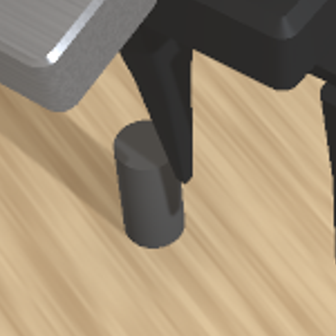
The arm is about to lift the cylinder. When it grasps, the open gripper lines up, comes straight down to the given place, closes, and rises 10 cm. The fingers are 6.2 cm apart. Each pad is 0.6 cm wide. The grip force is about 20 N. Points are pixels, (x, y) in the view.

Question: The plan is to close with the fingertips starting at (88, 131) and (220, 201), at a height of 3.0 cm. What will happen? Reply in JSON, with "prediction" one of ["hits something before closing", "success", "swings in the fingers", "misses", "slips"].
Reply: {"prediction": "success"}
